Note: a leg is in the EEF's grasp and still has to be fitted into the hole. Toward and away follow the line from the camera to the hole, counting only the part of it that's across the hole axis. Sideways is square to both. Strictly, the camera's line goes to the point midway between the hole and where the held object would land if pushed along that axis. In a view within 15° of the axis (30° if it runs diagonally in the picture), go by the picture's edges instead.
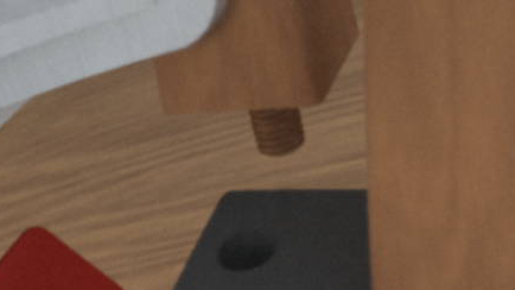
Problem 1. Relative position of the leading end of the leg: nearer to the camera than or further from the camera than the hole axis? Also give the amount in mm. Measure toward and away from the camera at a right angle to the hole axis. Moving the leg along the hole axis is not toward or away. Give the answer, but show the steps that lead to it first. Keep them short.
Tip at (282,144), hole at (247,249)
Gap along the axis ≈ 3.4 mm
Pushed straight in, it lands at (286,162)
Its miss has a component of 71.8 px further from the camera
Scale that way ≈ 3.76 px/mm
Offset = 71.8 / 3.76 = 19.1 mm
Final answer: Further, 19.1 mm

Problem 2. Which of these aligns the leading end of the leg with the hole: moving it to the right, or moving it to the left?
Left

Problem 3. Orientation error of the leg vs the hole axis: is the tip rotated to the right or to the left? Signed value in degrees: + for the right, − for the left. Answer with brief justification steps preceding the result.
Tip at (282,144)
20 mm back along its center line: (256,31)
If it were straight, that would be at (256,31)
The difference has a component of 0.0 px to the left
At about 6.93 px/mm, that's 0.0 / 6.93 = 0.0 mm
Its rear end leans asin(0.0 / 20) = 0° that way
Final answer: 0
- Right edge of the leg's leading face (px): (304,138)
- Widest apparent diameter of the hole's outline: 63 px
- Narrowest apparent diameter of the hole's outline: 39 px
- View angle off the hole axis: 52 degrees
